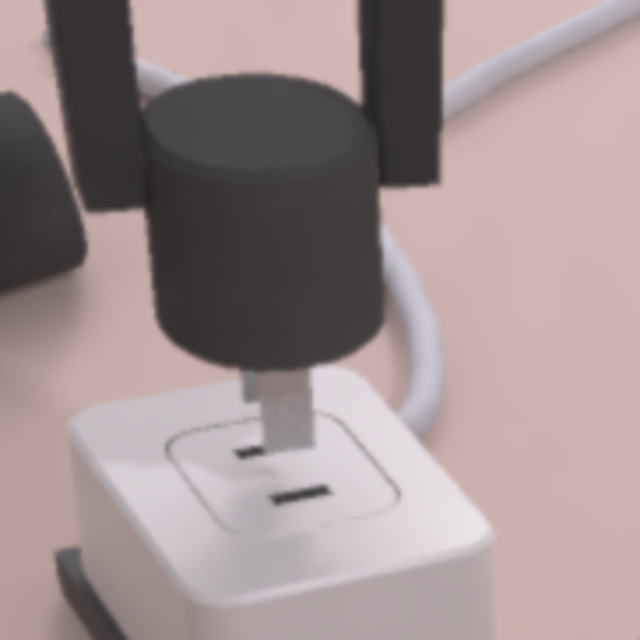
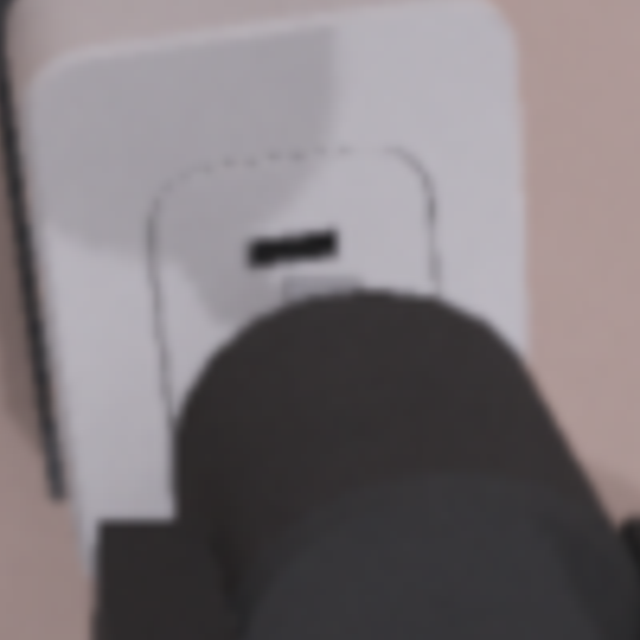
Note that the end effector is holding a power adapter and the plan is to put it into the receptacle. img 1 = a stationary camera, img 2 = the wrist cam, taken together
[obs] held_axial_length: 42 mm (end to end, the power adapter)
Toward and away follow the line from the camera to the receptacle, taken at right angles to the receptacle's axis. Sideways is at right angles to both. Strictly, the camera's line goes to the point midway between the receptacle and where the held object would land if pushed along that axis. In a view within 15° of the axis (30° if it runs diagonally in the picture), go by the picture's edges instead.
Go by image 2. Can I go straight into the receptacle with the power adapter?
Not yet. Twist the power adapter 9° counterclockwise, as seen from its tail end. Then slide it straight in.

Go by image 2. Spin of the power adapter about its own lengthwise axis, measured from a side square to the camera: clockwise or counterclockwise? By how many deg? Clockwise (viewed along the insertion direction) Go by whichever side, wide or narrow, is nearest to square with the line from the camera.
clockwise, 23°
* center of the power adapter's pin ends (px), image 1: [278, 424]
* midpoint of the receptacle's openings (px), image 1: [282, 471]
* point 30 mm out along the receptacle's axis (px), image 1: [267, 259]
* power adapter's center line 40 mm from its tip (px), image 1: [257, 135]
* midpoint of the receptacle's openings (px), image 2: [298, 316]
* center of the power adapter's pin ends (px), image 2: [313, 351]
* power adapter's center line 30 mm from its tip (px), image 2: [394, 565]
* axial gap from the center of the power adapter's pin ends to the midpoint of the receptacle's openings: 6.8 mm
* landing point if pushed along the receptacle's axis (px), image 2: [297, 314]
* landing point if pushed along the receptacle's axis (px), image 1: [281, 471]

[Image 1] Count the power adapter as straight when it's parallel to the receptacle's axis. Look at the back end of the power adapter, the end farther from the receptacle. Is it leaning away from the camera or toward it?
Toward it
